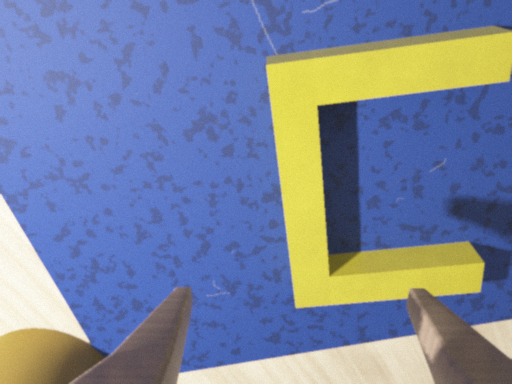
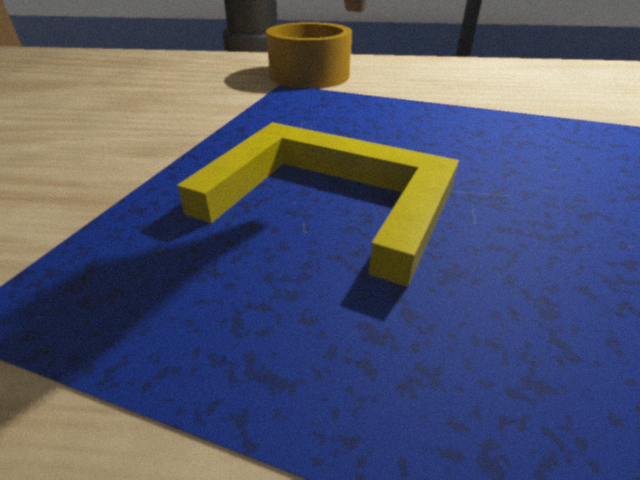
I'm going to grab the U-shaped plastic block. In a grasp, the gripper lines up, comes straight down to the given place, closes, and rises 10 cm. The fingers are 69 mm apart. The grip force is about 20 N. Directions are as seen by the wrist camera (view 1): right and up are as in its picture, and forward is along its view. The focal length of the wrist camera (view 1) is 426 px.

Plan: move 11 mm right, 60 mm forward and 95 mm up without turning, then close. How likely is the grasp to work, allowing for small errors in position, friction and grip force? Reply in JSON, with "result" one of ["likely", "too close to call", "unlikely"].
{"result": "unlikely"}

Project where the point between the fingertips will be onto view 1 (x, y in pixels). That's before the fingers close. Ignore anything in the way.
(309, 59)

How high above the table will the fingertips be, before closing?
8 mm

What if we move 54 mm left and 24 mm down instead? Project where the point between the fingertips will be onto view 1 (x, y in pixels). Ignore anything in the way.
(131, 371)

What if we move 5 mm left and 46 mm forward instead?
(277, 270)

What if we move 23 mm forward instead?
(292, 281)

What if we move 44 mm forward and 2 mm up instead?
(288, 265)

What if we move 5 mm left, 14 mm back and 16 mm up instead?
(285, 253)

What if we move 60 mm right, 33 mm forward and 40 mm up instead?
(441, 175)

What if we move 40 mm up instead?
(299, 172)

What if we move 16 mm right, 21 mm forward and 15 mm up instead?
(337, 243)
